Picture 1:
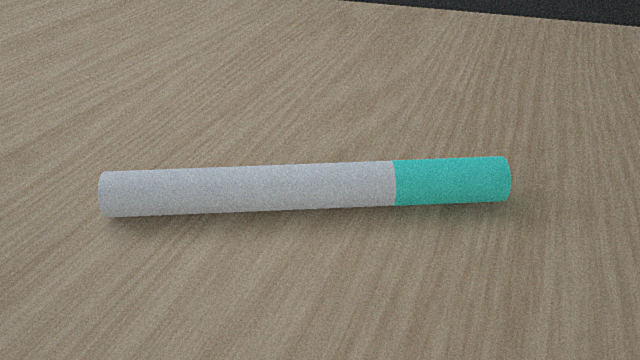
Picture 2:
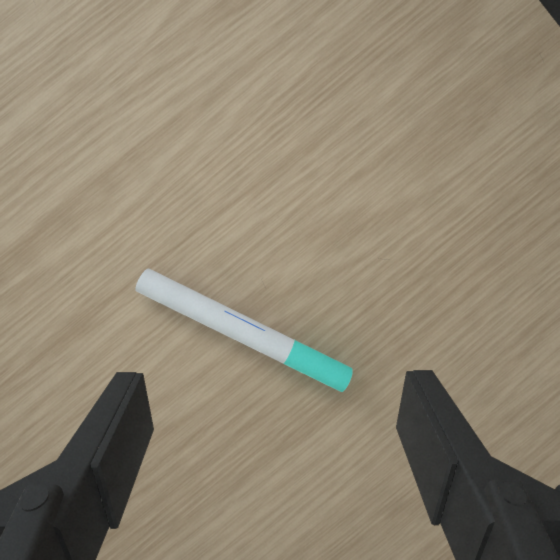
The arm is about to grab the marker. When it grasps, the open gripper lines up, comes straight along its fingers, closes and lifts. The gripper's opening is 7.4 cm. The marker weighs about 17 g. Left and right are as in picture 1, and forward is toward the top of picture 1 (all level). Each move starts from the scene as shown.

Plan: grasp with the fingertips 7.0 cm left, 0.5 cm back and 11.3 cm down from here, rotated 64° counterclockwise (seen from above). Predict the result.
It slips out of the fingers as they lift.

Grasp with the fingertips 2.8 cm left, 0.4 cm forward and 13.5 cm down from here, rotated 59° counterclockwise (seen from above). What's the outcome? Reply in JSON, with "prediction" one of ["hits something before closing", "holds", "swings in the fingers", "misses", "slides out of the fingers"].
{"prediction": "hits something before closing"}

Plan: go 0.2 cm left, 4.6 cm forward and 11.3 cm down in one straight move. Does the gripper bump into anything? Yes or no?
No

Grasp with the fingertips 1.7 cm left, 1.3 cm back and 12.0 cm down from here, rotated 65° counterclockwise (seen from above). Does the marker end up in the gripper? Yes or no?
Yes

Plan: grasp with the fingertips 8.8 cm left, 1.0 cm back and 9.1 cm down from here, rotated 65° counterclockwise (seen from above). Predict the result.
The fingers miss it, and close on air.

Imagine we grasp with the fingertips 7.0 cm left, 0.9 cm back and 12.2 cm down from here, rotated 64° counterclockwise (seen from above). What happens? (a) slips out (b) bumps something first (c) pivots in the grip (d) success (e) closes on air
d

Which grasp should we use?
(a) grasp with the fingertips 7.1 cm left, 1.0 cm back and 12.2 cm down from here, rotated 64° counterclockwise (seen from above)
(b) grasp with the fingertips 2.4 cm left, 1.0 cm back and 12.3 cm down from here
(a)

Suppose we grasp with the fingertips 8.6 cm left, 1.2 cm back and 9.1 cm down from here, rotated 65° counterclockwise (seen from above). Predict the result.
The fingers miss it, and close on air.
